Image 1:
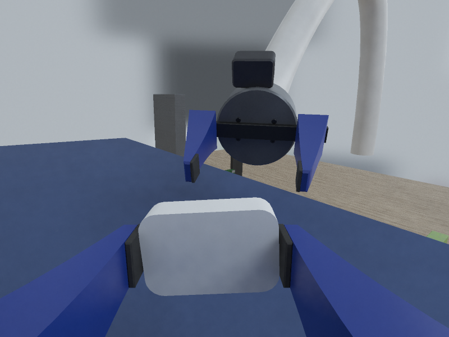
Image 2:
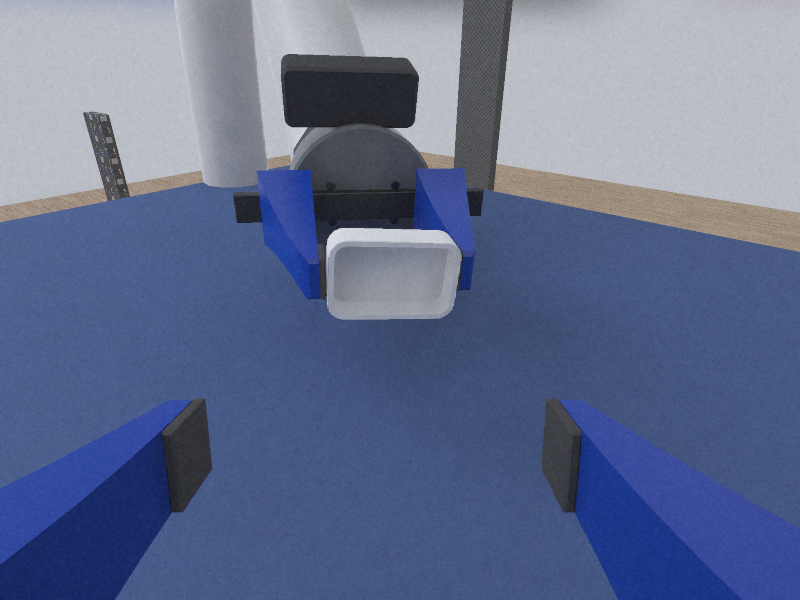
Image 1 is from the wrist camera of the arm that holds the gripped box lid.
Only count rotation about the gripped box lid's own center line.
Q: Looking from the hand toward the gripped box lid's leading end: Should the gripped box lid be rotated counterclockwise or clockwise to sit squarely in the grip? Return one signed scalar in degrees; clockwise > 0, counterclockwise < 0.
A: 3
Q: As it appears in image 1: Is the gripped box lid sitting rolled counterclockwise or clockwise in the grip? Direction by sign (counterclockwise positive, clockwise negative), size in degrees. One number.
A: 3
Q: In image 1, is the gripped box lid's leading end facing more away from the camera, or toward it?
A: away
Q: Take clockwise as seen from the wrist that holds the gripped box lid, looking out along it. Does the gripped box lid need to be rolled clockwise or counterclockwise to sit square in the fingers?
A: clockwise
